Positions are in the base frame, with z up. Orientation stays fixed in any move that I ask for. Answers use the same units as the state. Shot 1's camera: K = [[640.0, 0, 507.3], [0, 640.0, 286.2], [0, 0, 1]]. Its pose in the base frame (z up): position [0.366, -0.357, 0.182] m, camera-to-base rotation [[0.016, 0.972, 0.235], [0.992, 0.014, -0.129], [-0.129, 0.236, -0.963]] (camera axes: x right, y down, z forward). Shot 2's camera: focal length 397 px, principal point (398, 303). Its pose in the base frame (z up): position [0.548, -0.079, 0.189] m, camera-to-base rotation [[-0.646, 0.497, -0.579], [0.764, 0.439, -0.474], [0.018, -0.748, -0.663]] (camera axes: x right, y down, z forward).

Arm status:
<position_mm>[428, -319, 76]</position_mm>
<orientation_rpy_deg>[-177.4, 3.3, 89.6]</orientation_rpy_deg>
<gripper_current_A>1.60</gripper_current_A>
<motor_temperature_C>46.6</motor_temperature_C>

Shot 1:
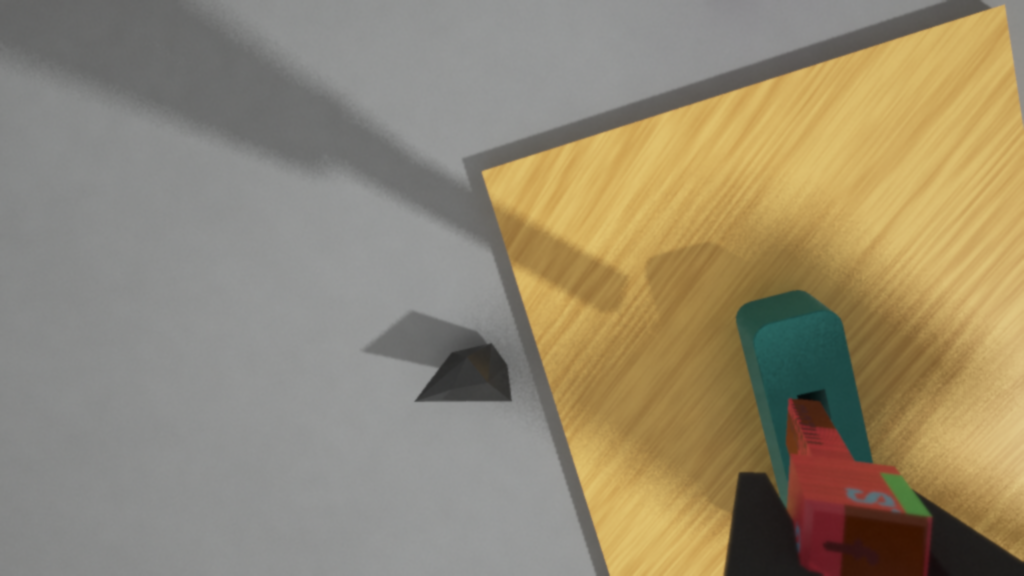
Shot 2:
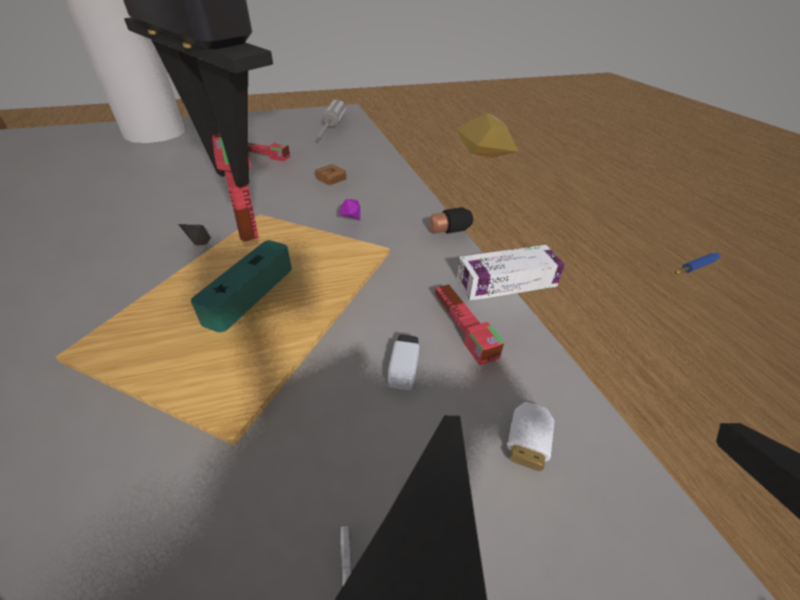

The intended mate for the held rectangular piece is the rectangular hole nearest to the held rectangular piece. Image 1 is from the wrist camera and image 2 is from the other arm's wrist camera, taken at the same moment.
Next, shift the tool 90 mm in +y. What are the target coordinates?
[428, -229, 76]

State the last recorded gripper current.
1.60 A
